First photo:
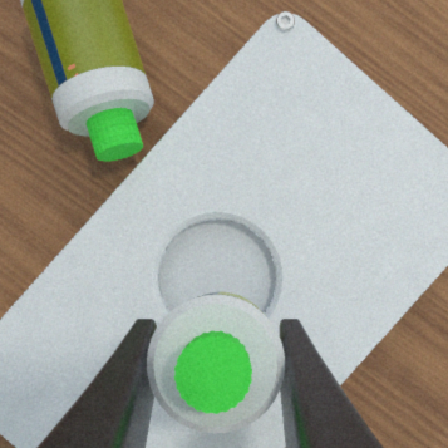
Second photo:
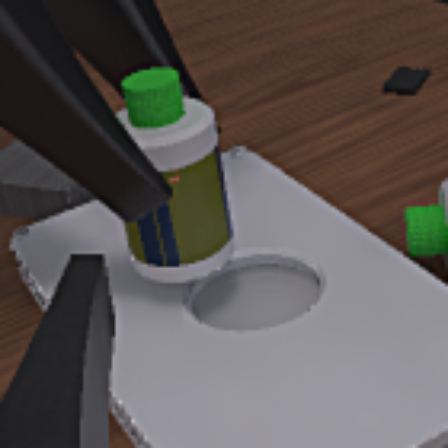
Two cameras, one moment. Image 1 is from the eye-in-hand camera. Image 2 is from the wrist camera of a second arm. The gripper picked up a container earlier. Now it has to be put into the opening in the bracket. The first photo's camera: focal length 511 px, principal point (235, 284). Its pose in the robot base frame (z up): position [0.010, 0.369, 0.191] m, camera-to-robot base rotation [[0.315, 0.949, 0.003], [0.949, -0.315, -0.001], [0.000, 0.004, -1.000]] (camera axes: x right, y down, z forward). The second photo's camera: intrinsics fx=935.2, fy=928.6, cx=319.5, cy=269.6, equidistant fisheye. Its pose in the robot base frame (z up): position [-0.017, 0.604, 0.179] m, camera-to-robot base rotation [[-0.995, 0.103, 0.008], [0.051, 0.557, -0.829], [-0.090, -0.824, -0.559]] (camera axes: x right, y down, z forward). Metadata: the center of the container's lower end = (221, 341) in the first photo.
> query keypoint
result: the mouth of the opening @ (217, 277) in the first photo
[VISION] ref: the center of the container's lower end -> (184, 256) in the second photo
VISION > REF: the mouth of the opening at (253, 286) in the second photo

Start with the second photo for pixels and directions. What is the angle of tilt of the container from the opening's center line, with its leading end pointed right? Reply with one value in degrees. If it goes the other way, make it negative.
0
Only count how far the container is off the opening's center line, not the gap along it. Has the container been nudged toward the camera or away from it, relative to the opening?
Away from it
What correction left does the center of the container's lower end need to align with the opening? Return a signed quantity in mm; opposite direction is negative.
-19.6
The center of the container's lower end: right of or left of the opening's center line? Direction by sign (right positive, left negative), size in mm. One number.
-19.6
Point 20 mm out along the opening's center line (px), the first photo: (214, 277)
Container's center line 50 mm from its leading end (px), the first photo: (215, 366)
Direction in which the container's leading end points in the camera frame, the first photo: [0.00, 0.00, 1.00]
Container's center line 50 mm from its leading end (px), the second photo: (156, 112)
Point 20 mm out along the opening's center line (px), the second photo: (245, 232)
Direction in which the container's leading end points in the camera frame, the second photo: [0.09, 0.82, 0.56]
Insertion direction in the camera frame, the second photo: [0.09, 0.82, 0.56]
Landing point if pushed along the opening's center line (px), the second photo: (190, 284)
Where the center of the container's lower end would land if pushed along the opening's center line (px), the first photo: (222, 338)
